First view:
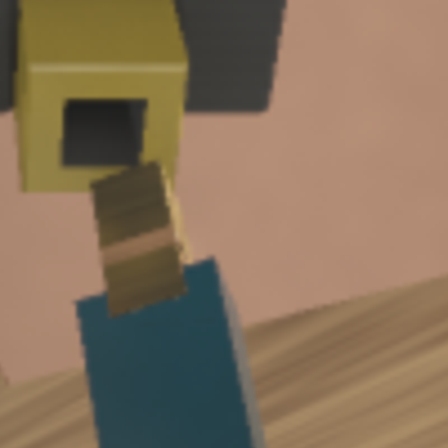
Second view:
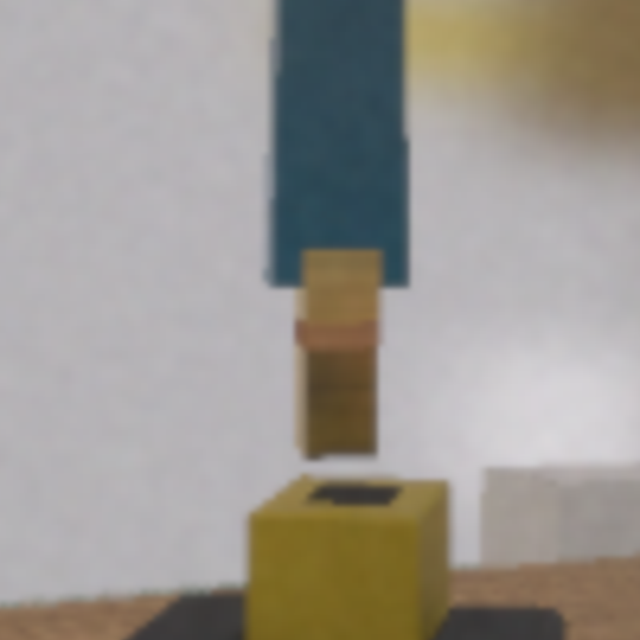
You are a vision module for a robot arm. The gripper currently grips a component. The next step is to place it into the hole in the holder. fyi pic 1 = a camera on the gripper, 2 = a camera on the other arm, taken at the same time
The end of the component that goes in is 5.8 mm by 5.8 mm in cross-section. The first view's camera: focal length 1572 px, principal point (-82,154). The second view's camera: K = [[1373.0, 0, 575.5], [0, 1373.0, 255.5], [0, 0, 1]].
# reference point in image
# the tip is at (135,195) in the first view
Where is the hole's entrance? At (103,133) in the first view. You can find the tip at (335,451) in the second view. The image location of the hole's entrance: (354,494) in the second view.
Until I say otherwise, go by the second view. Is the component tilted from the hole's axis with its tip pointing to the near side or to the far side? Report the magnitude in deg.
0°
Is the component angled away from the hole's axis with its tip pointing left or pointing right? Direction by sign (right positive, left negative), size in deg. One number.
0
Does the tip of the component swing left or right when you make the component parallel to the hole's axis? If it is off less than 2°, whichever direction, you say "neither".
neither
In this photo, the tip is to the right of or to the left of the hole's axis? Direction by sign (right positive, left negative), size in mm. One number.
-1.5
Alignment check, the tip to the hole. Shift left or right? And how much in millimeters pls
1.5 mm right
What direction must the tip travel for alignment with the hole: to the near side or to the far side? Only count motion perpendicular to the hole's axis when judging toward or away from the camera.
Near side
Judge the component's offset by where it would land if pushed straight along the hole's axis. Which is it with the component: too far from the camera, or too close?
Too far from the camera, 5.0 mm.
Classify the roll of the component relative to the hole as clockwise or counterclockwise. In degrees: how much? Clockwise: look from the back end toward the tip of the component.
24° counterclockwise
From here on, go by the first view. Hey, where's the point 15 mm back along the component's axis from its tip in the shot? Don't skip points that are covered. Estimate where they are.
(159,319)
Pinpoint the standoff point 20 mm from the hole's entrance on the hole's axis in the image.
(130,297)
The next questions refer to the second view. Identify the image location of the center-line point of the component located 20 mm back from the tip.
(336,201)
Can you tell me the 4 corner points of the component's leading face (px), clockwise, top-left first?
(293,446), (365,442), (378,456), (303,460)
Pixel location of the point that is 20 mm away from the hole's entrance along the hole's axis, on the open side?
(356,233)
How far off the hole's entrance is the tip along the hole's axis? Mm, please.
2.3 mm
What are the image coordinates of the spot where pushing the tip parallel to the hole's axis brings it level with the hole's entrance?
(335,480)
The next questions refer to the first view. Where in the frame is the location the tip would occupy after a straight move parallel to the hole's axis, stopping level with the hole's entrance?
(132,178)
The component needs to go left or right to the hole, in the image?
Left
